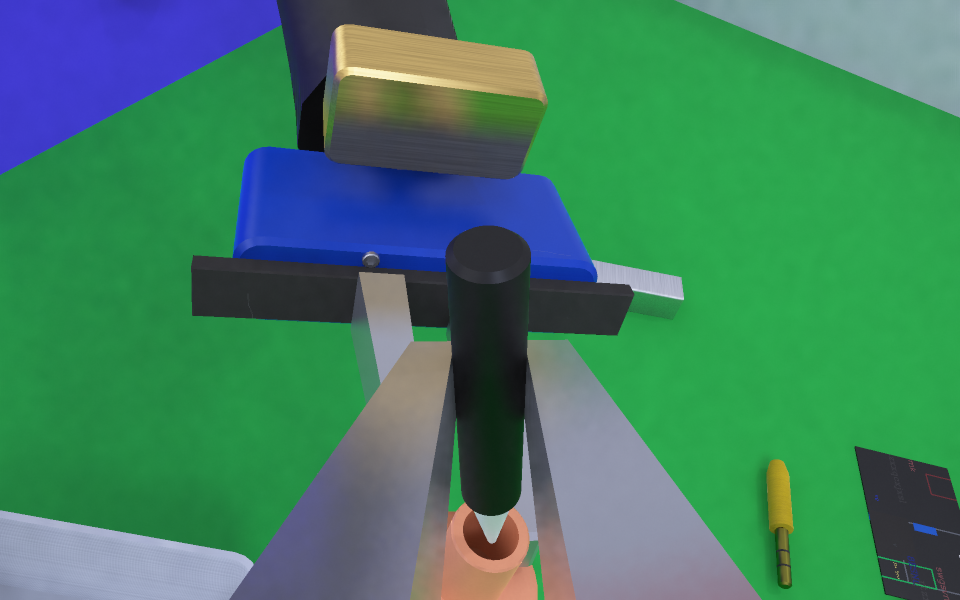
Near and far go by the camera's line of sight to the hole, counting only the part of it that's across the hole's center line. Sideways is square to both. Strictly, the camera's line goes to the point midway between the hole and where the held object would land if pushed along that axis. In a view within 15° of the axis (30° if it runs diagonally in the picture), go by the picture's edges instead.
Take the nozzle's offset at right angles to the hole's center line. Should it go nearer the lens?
No
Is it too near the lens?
Yes
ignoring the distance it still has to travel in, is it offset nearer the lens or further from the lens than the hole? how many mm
nearer the lens, 1.8 mm
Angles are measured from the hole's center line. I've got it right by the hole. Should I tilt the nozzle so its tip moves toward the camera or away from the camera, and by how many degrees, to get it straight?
Tip toward the camera, 7°
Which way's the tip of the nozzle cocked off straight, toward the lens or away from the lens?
Away
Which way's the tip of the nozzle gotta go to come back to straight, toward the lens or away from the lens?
Toward
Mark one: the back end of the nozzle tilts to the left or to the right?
left
